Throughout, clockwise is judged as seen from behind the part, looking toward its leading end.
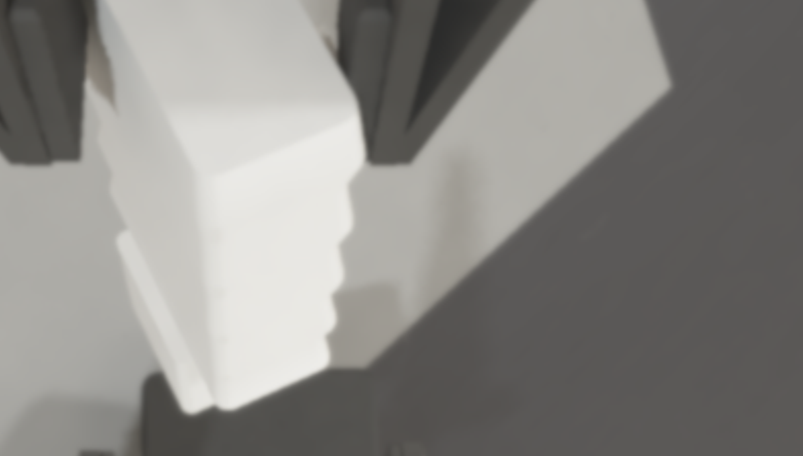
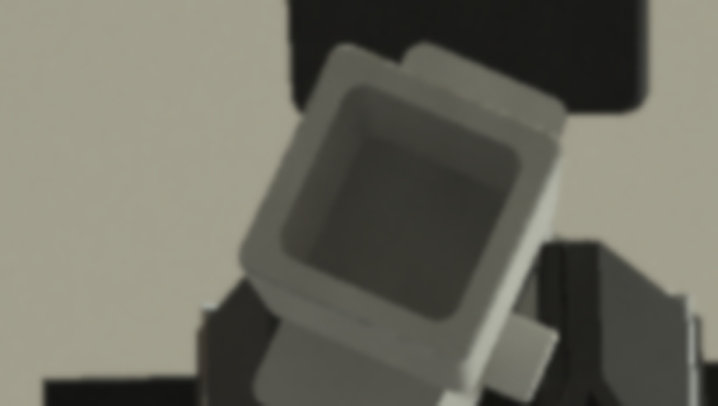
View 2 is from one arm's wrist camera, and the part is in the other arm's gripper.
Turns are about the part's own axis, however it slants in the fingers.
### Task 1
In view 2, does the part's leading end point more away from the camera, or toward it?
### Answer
toward
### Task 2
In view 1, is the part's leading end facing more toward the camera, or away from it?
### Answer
away
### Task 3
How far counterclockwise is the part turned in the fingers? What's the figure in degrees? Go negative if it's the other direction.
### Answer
+26
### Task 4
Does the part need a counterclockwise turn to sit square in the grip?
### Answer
no
